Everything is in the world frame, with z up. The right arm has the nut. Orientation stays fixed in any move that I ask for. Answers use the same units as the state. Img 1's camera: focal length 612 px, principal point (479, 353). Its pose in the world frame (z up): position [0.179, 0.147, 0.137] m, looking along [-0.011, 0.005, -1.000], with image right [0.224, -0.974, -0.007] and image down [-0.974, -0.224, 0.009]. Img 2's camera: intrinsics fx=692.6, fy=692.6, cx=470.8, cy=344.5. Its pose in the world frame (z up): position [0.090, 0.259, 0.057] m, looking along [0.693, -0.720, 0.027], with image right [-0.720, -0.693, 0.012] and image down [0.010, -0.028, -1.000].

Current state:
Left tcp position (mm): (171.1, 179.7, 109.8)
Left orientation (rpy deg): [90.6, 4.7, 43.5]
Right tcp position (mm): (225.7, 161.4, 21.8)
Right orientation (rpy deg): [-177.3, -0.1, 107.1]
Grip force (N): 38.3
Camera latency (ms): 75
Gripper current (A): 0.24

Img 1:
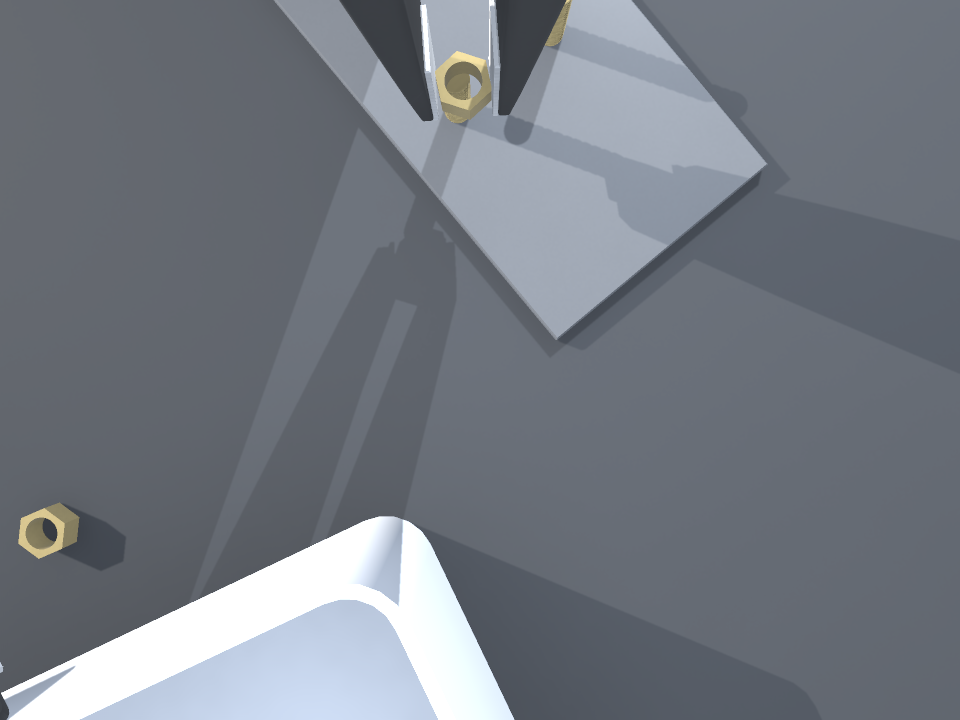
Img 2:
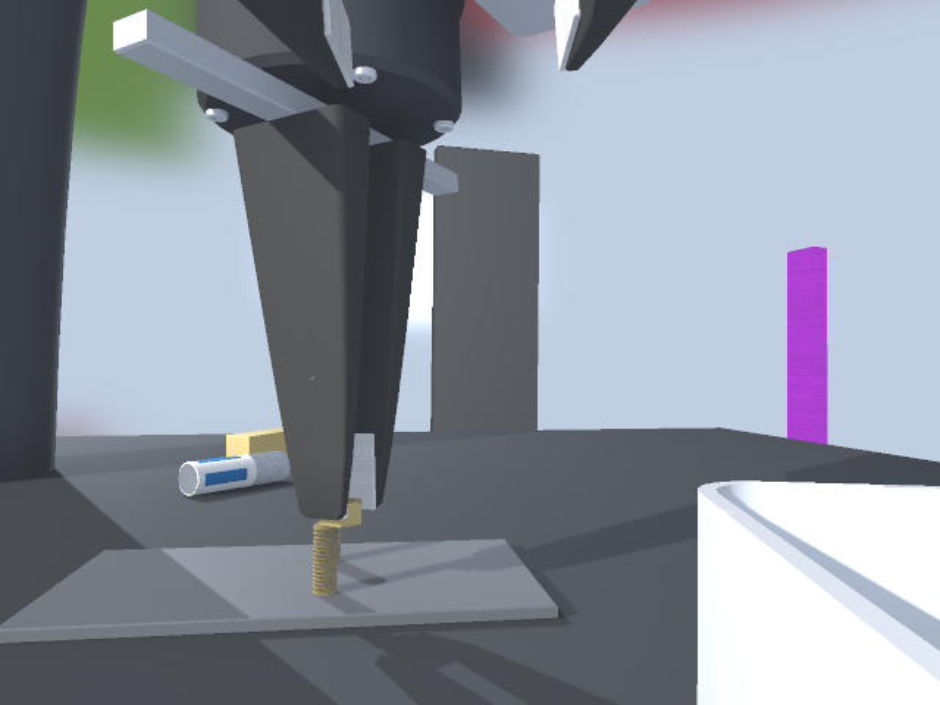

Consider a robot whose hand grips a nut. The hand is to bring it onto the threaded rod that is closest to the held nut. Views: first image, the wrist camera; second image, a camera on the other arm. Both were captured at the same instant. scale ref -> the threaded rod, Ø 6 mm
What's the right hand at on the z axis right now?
21.8

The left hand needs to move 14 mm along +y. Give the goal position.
(171.1, 193.7, 109.8)
